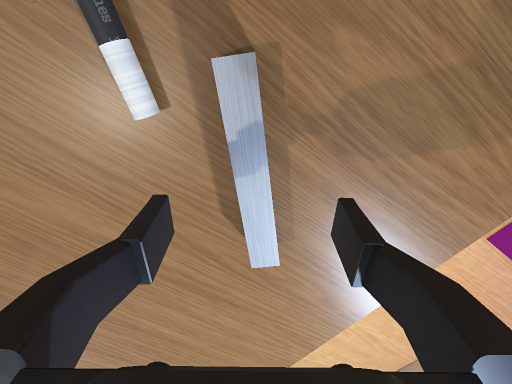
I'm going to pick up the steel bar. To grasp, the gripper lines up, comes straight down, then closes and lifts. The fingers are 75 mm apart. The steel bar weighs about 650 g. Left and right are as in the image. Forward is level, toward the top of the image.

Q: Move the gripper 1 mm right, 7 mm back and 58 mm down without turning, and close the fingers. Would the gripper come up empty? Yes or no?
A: No

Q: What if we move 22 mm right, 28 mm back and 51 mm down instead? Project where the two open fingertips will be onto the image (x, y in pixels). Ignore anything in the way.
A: (231, 206) and (339, 208)

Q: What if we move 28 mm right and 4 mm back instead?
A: (233, 220) and (392, 223)

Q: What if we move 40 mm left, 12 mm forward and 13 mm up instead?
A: (56, 208) and (246, 211)

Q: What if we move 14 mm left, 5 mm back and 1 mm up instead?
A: (142, 224) and (302, 227)
